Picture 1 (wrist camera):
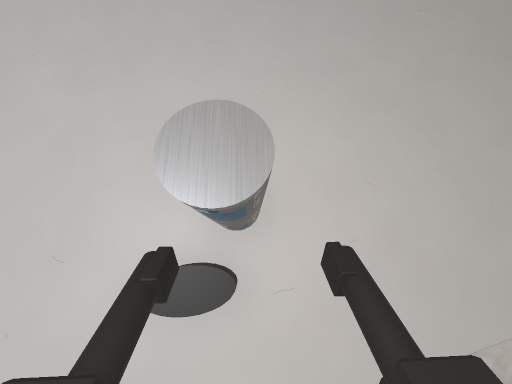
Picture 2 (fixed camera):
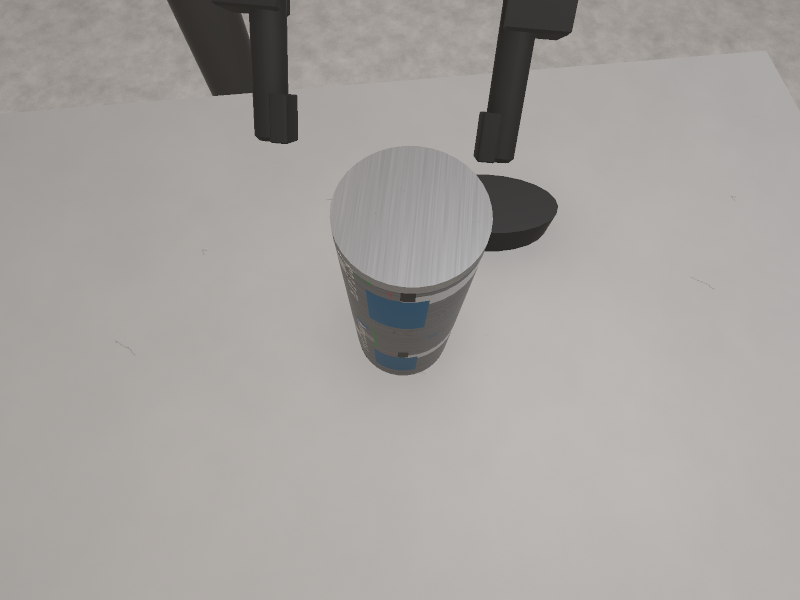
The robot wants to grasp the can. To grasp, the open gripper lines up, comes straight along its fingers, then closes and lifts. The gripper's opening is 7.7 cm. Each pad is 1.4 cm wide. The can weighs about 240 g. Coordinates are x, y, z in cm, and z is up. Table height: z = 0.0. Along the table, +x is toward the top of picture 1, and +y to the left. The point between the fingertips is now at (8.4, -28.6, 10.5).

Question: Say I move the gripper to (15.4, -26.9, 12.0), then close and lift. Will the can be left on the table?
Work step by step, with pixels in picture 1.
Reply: Open fingertips: (149, 124) and (290, 123)
Their height above the table: 12.0 cm
Way in: clear.
The fingers overlap it by 2.7 cm from their tips.
Width at the pads: 5.1 cm
Once gripped, the pads press on it about 15° from head-on.
Weight: about 240 g
Center of mass: (230, 191)
The pads can hold that.
Answer: No.
